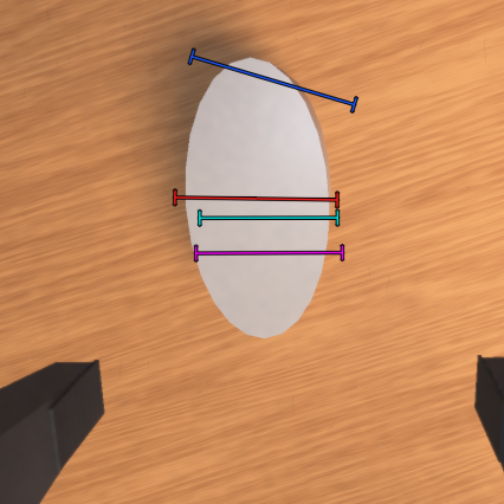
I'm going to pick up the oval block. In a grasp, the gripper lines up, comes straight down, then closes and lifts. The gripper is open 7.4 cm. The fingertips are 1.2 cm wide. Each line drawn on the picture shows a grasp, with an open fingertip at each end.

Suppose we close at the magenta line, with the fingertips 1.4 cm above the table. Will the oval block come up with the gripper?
Yes
